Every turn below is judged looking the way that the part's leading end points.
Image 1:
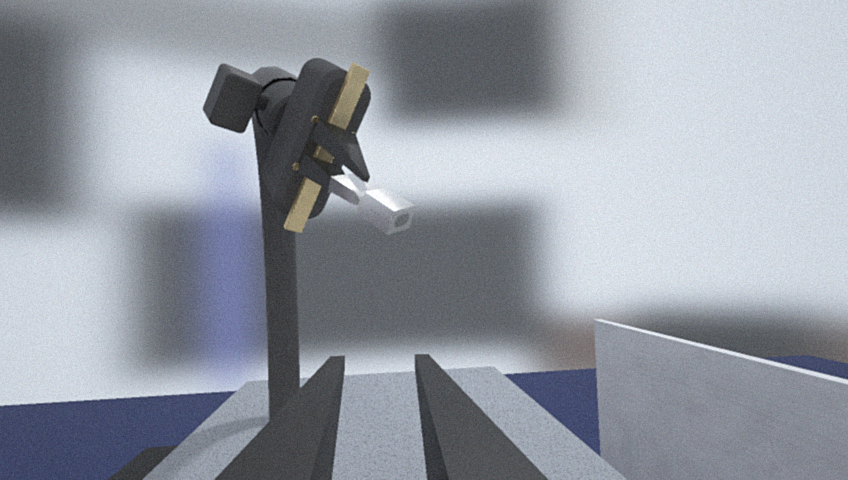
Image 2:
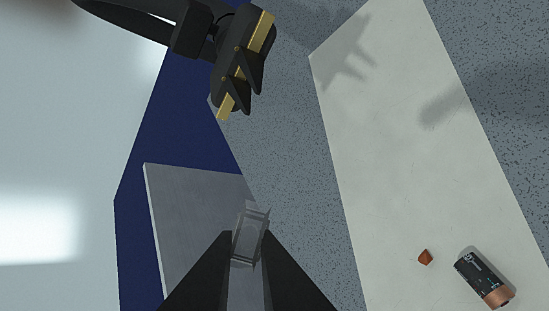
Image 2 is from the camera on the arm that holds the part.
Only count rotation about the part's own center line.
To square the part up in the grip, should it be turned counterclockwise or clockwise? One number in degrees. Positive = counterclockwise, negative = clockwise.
16
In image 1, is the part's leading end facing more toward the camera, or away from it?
toward
